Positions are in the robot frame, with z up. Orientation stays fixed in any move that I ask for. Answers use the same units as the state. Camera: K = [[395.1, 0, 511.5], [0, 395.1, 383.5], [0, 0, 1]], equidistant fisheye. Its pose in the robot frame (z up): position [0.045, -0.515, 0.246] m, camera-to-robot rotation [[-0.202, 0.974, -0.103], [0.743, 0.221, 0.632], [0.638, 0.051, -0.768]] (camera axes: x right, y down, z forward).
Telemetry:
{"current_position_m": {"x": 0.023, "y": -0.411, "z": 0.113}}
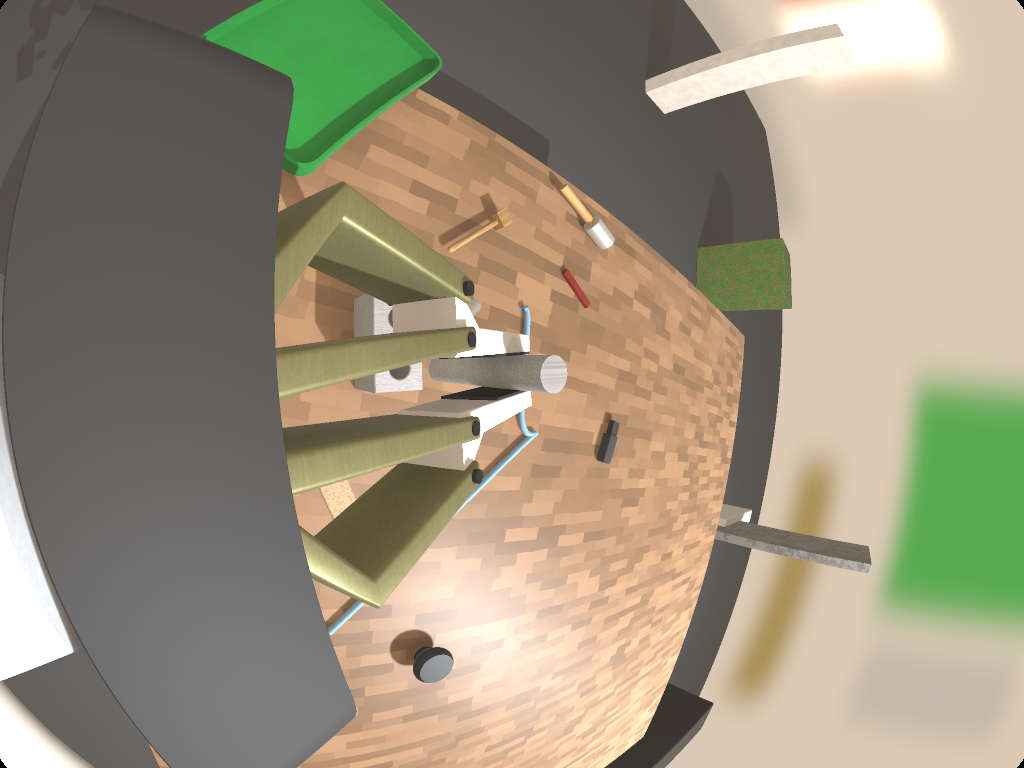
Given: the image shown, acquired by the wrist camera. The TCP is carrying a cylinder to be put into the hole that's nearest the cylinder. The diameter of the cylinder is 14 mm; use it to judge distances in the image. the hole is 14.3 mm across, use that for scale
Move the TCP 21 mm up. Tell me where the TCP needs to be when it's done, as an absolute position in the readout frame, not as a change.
{"x": 0.023, "y": -0.411, "z": 0.134}
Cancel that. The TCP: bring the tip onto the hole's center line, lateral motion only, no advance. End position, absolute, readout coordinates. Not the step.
{"x": 0.024, "y": -0.414, "z": 0.113}
